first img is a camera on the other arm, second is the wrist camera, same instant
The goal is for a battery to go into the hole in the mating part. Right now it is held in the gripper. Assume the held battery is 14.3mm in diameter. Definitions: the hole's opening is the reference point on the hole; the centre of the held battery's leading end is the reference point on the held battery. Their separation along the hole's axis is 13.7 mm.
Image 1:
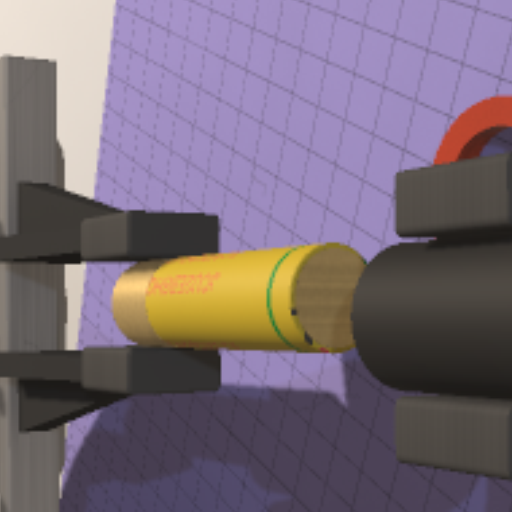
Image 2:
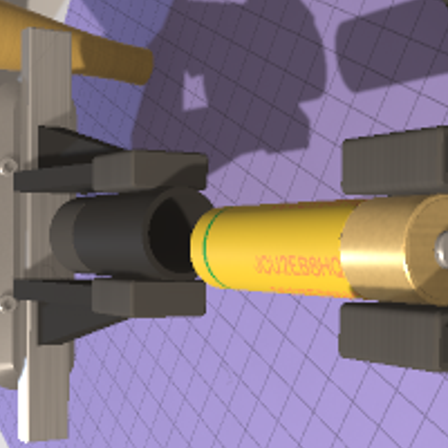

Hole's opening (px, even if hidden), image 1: [409, 317]
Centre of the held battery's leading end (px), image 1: [336, 298]
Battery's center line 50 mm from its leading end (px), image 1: [148, 303]
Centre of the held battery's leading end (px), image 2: [223, 247]
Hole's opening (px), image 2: [182, 234]
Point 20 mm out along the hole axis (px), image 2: [245, 233]
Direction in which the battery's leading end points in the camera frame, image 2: [-0.46, -0.02, 0.89]
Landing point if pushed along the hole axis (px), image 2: [182, 247]
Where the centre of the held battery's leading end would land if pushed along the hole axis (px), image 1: [409, 295]
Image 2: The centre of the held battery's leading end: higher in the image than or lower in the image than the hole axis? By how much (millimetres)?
Lower, 2.5 mm
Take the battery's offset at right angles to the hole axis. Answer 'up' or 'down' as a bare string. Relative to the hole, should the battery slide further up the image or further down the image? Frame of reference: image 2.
up
